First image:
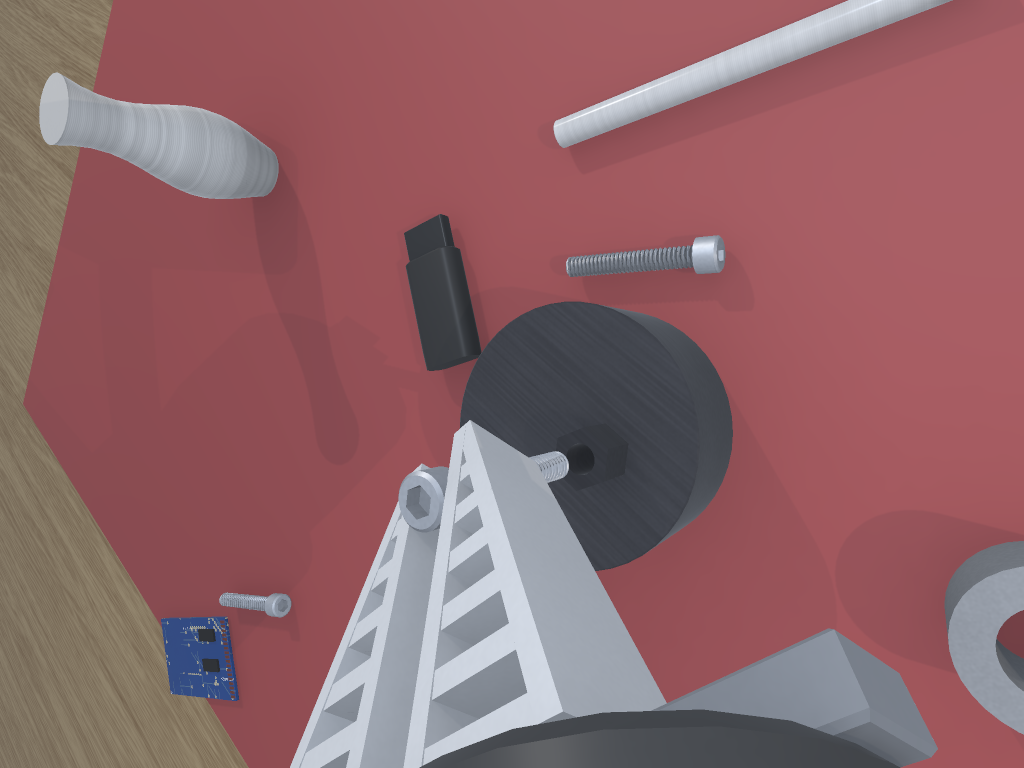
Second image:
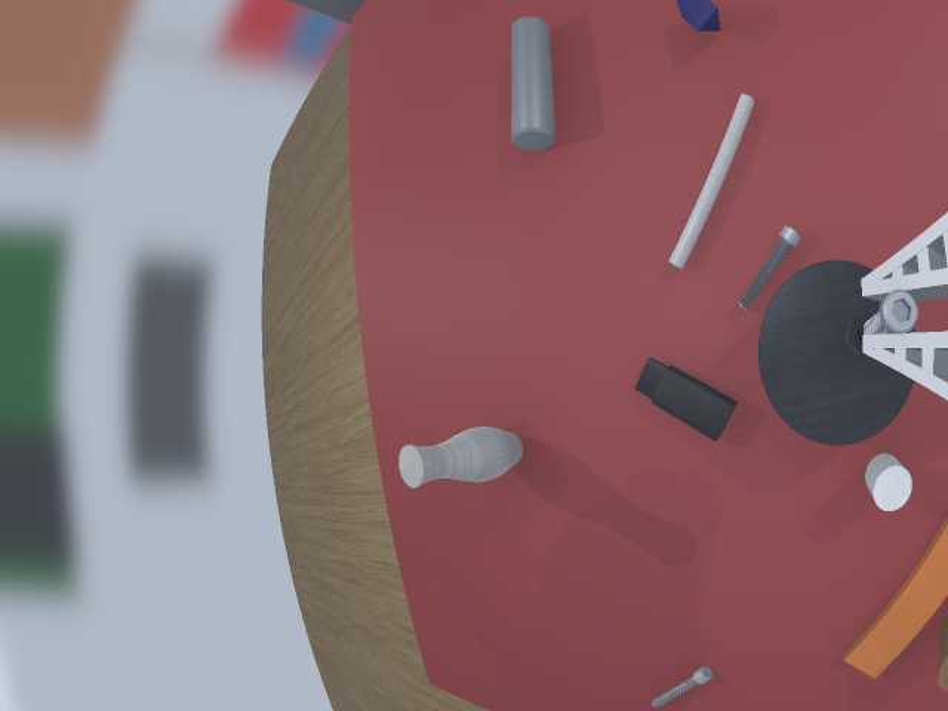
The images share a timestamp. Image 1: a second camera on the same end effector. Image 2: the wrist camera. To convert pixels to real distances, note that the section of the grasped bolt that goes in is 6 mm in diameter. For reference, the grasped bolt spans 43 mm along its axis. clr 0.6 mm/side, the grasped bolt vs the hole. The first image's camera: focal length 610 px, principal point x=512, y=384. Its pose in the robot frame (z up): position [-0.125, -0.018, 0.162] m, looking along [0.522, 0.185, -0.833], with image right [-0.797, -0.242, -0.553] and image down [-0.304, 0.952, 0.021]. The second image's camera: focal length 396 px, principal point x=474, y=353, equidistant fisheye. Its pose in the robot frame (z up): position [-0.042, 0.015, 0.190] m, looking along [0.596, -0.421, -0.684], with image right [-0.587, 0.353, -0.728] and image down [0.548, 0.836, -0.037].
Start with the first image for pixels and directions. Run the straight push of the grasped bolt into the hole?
Yes. It's lined up and straight, so slide it straight in.
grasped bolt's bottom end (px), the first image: x=557, y=465
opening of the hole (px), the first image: x=580, y=459
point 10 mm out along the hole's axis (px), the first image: x=558, y=465
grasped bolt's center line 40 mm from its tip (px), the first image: x=430, y=499
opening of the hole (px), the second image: x=866, y=333
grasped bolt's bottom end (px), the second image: x=871, y=329
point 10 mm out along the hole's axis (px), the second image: x=870, y=330
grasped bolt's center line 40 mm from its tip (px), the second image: x=898, y=312
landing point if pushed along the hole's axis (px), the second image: x=866, y=332
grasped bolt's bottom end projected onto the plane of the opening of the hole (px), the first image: x=580, y=458
